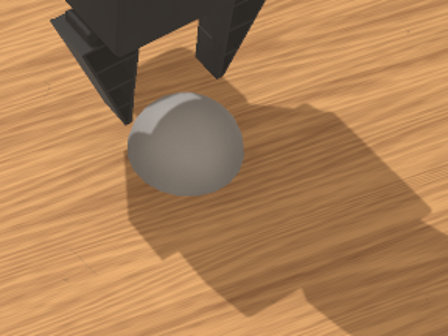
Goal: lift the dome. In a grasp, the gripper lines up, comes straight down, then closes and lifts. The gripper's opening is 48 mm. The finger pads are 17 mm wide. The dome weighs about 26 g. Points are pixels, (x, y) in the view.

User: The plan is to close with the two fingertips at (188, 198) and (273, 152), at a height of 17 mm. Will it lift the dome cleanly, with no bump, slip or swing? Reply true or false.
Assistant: false
